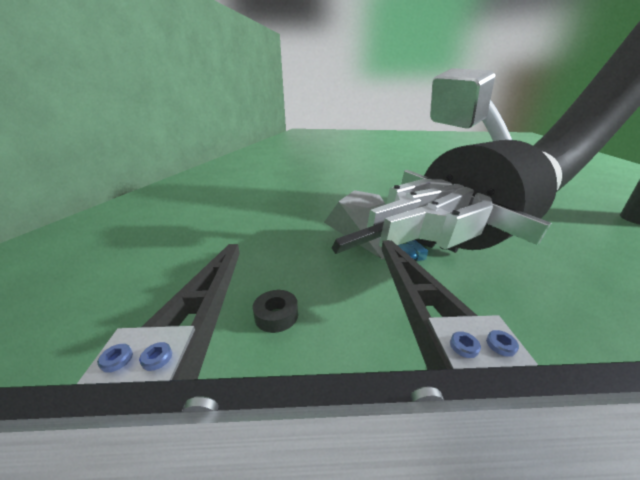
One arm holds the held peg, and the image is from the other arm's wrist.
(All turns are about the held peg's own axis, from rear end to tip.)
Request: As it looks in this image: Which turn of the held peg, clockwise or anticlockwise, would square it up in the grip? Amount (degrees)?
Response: 22° anticlockwise
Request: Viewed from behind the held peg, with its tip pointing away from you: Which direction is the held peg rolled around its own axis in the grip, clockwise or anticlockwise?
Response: Anticlockwise
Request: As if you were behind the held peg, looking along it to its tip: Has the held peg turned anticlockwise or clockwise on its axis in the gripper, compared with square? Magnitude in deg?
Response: 22° anticlockwise
